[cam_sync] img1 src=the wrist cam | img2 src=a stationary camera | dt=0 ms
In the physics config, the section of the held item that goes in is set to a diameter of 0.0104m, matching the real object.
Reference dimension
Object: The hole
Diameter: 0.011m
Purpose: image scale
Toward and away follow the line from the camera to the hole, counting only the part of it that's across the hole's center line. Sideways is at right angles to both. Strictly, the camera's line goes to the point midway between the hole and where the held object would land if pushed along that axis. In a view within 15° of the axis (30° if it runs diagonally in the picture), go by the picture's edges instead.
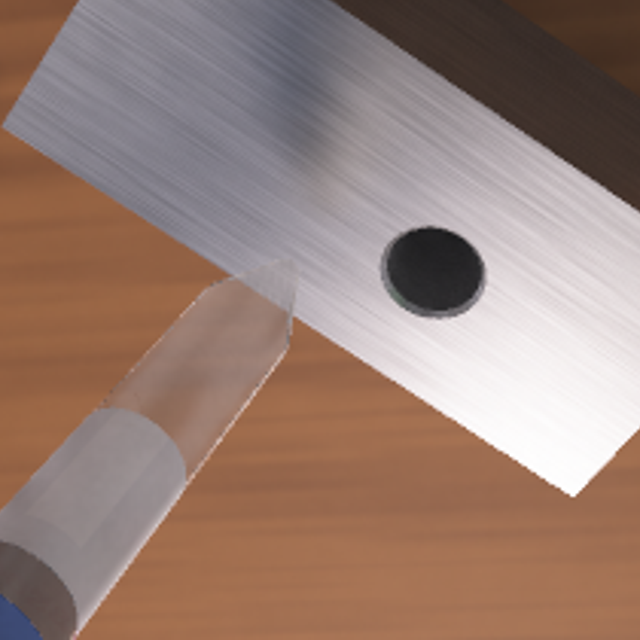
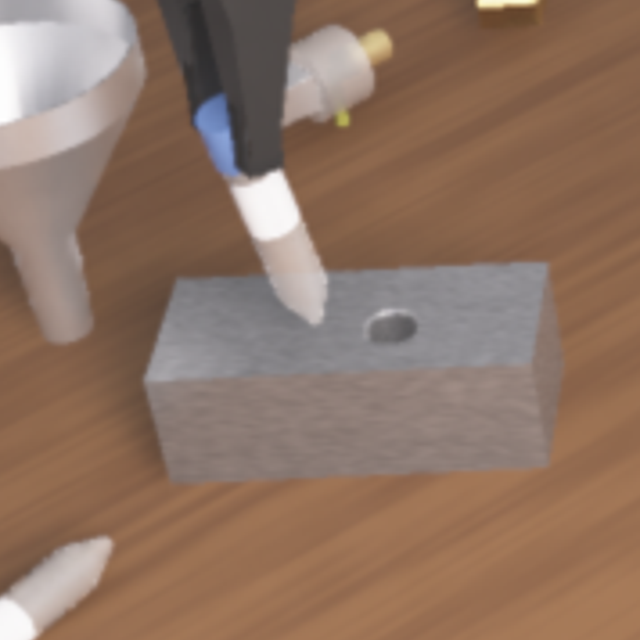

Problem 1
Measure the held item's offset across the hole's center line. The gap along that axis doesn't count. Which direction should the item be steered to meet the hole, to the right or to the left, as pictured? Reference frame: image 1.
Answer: It should be steered to the right.
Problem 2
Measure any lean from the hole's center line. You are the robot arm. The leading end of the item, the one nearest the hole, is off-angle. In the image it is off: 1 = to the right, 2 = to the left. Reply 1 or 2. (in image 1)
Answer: 1
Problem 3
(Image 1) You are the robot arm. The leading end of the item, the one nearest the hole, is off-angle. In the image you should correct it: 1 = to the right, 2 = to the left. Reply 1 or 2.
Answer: 2
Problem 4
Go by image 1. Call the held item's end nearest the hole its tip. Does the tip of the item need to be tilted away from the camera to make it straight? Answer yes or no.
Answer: yes
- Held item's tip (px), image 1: (288, 269)
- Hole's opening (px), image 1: (433, 273)
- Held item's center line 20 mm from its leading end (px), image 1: (180, 399)
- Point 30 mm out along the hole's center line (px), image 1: (360, 480)
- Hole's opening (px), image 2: (391, 326)
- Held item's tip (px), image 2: (316, 320)
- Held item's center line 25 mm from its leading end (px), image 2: (277, 229)
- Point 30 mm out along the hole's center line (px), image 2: (368, 205)
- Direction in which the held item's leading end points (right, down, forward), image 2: [0.20, 0.70, 0.69]
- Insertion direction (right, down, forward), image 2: [0.07, 0.78, 0.62]
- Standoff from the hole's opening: 6.1 mm
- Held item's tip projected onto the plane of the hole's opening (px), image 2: (321, 344)
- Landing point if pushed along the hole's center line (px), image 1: (306, 236)
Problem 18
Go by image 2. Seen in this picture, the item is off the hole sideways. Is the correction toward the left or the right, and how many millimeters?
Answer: Toward the right, 14.9 mm
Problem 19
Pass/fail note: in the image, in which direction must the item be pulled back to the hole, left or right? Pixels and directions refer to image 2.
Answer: Right
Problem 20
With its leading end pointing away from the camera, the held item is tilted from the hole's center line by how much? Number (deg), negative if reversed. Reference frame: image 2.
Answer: 4
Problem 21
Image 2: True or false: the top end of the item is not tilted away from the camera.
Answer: True
